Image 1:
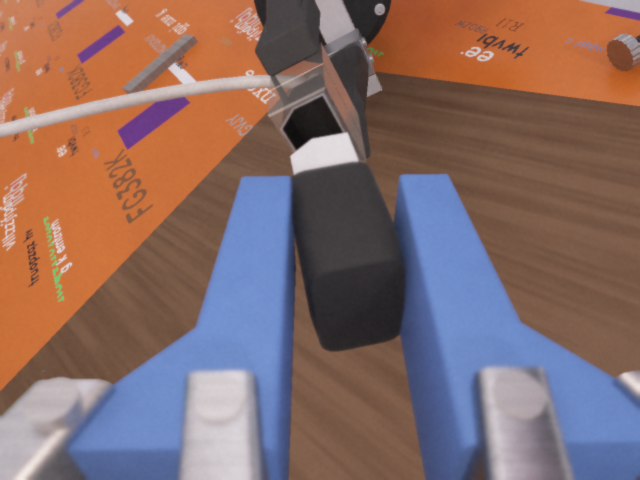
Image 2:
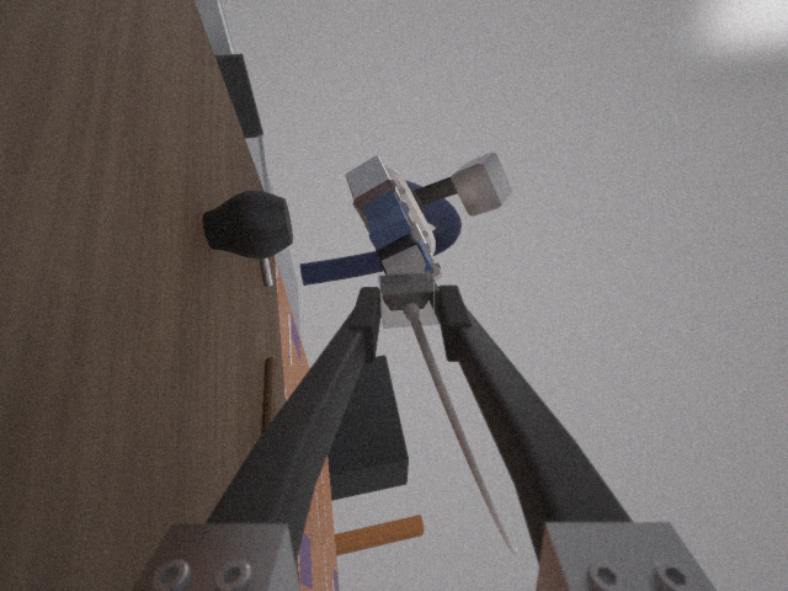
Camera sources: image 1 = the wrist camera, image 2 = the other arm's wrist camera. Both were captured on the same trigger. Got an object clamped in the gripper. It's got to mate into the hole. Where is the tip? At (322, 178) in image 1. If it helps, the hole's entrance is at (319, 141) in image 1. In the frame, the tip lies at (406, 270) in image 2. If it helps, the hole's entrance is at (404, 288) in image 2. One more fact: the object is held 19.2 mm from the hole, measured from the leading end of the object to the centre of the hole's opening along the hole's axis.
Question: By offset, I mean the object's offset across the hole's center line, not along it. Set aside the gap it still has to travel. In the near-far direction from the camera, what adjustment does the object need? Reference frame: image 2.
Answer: Move it farther from the camera.

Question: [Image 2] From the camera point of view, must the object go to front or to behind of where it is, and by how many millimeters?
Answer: To behind, 0.6 mm

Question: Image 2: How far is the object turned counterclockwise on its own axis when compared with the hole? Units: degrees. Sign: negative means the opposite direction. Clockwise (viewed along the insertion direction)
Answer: -21

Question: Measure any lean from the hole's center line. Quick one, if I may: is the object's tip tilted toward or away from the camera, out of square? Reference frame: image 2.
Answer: Away

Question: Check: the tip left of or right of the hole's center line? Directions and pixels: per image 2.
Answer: Right

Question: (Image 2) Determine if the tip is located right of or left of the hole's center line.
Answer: Right
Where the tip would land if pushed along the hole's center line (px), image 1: (318, 126)
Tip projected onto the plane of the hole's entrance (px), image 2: (412, 283)
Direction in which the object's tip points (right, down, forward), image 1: [-0.17, -0.69, 0.71]

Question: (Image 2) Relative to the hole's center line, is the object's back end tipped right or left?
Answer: Left
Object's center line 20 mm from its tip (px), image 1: (343, 251)
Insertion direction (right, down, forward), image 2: [0.09, 0.37, -0.93]
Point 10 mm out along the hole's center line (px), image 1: (320, 167)
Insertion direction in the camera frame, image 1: [-0.04, -0.69, 0.72]
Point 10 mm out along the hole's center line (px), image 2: (401, 280)
